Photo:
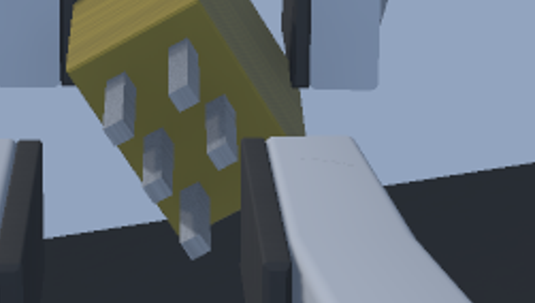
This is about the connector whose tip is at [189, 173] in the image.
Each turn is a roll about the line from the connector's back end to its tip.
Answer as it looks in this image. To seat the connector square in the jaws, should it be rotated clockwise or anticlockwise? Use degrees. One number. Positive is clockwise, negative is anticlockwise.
30.9
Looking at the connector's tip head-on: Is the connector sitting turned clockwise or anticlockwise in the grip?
anticlockwise
